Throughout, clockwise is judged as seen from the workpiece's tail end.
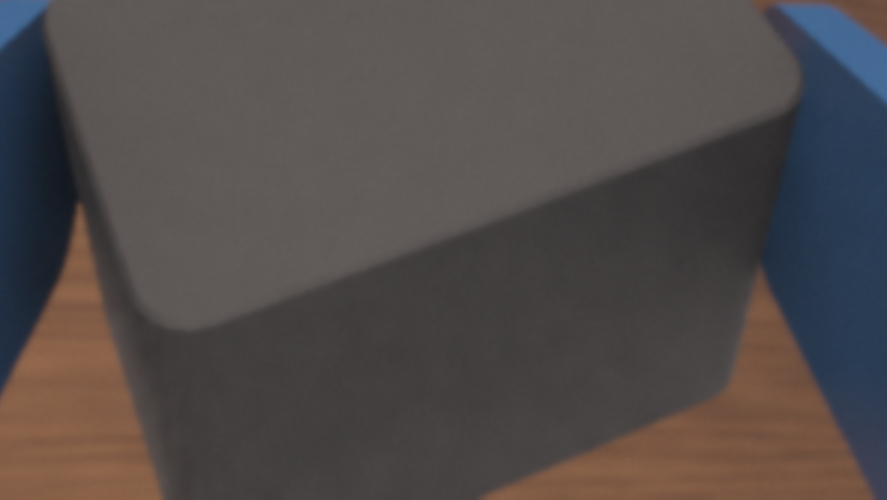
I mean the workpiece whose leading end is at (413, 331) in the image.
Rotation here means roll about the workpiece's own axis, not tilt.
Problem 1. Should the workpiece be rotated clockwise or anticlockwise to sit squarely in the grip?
Clockwise
